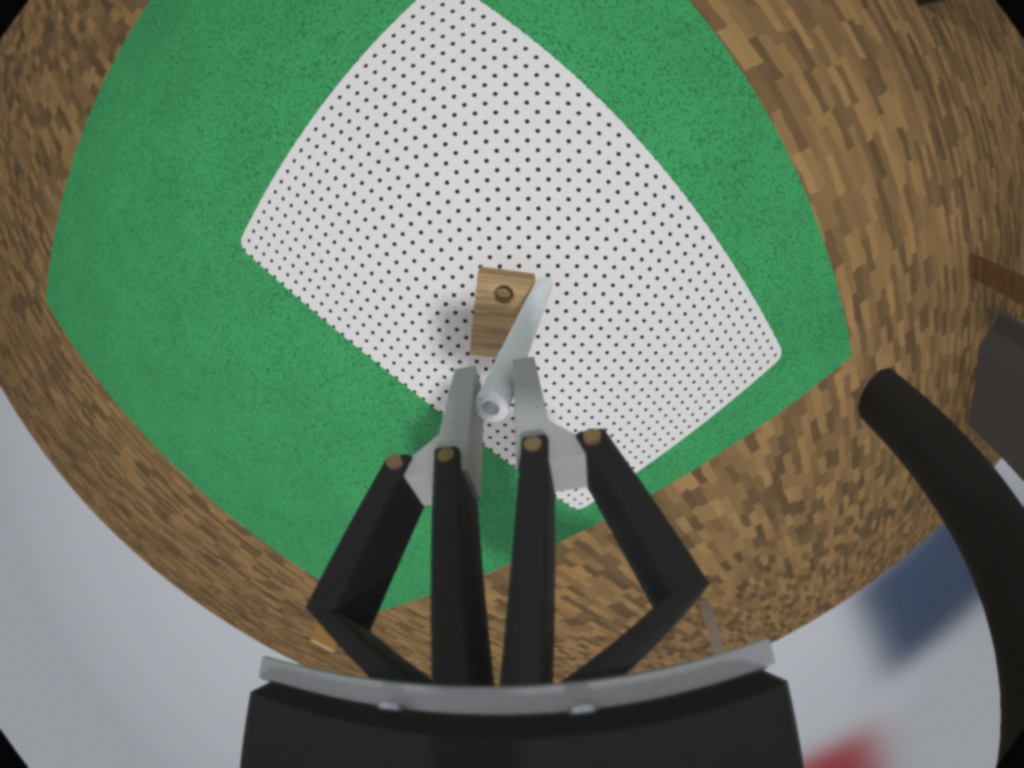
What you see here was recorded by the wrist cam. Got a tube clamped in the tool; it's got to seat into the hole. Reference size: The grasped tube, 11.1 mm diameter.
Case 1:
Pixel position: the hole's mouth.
[503, 295]
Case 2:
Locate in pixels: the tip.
[544, 284]
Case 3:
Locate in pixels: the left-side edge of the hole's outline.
[494, 295]
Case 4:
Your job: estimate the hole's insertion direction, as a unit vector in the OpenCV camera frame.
[0.01, -0.50, 0.87]
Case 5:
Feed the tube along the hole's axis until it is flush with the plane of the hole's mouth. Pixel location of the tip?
[543, 281]
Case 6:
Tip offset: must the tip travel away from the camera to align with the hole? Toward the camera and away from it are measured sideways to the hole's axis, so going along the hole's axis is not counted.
Yes
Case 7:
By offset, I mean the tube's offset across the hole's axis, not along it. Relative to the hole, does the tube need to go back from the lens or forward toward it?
Back from the lens, 7.9 mm.
